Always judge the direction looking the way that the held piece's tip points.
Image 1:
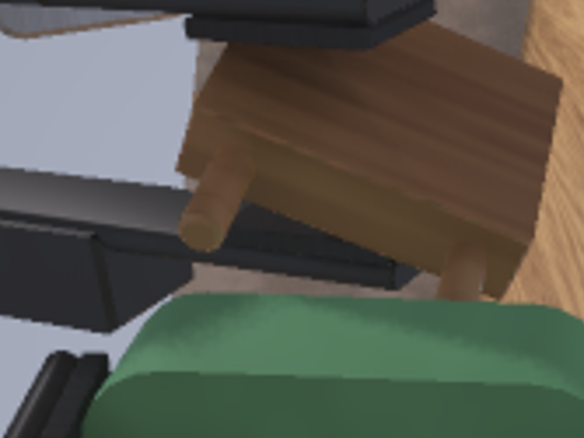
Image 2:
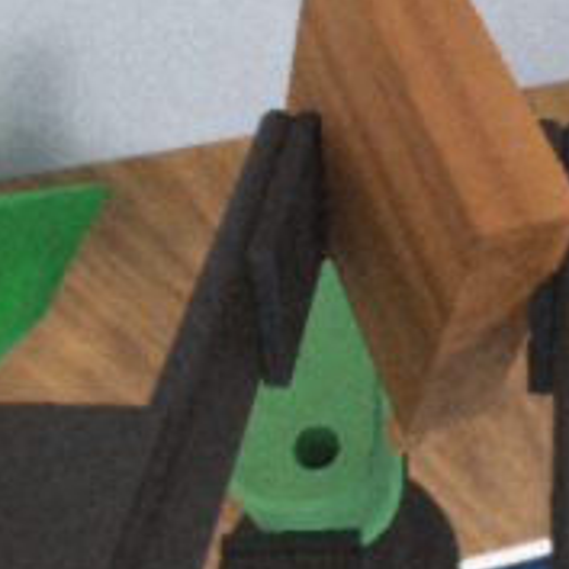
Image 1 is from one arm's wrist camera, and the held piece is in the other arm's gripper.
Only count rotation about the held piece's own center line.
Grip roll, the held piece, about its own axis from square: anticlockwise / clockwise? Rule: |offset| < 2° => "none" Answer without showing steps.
anticlockwise
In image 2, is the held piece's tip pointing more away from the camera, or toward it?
away
